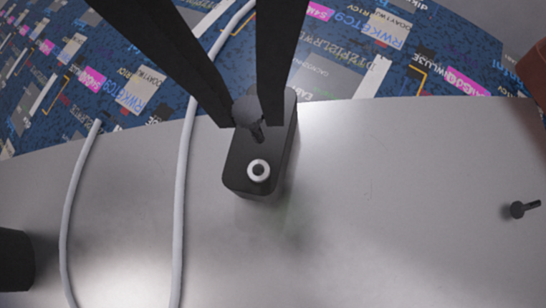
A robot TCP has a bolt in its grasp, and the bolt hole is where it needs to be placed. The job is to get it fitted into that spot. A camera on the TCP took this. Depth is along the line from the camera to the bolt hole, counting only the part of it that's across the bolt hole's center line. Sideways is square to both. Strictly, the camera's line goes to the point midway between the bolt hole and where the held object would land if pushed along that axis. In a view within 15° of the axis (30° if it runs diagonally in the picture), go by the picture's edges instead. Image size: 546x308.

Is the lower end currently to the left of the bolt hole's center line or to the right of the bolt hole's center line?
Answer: Right

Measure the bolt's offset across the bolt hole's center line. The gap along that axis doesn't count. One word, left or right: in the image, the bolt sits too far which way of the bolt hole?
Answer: right

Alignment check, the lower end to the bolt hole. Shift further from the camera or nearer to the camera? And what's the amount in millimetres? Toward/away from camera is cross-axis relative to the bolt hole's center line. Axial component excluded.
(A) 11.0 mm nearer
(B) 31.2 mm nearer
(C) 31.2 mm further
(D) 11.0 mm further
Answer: A

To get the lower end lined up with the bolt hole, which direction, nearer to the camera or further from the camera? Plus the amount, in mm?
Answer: Nearer, 11.0 mm

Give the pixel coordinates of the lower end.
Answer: (259, 138)

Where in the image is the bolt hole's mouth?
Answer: (258, 169)

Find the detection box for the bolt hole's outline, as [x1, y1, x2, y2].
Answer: [251, 163, 264, 176]

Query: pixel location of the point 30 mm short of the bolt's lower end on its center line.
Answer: (248, 112)

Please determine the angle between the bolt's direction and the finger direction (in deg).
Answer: 0.0°

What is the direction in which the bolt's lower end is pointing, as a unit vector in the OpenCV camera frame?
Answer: [0.01, 0.28, 0.96]

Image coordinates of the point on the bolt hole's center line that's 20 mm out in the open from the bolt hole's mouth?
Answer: (251, 158)

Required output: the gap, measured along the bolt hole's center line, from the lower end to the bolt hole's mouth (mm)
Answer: 11.6 mm

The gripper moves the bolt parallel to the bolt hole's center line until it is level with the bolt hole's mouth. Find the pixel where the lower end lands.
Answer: (262, 146)

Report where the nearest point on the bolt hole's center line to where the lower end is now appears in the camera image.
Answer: (254, 163)
